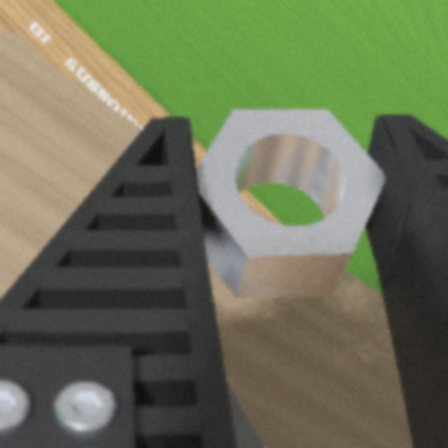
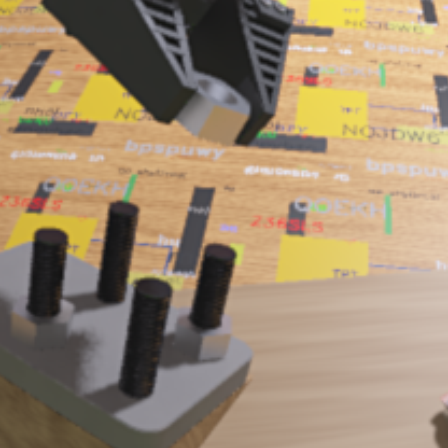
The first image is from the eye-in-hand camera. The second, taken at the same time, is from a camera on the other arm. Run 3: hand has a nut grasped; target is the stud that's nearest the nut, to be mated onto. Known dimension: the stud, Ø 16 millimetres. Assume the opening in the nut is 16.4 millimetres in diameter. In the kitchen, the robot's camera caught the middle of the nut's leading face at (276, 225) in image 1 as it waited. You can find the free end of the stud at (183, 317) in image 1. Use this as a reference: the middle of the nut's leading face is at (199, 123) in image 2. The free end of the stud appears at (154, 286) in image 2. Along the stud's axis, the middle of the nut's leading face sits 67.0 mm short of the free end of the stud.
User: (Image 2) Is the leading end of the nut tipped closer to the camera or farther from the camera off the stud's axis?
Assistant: Farther
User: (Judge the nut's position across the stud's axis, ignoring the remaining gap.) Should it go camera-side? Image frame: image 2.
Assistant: Yes.
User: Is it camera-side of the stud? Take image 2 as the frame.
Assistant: No.
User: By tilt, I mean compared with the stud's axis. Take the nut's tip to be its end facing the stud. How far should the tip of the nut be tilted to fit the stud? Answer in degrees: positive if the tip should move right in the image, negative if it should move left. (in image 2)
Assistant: +17°
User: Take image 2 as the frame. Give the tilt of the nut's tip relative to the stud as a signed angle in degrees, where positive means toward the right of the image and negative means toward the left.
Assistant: -17°
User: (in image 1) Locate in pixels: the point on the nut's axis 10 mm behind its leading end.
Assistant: (286, 191)
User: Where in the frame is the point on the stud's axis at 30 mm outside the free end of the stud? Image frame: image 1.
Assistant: (230, 286)
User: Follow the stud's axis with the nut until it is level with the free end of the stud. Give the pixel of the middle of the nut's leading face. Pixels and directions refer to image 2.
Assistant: (167, 285)
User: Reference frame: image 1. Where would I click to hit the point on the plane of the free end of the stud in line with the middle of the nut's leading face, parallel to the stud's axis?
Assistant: (158, 314)
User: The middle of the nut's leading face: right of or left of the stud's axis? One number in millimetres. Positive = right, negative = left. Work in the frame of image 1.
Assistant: -5.7
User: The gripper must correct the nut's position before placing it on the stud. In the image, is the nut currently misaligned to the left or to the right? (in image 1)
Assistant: To the left
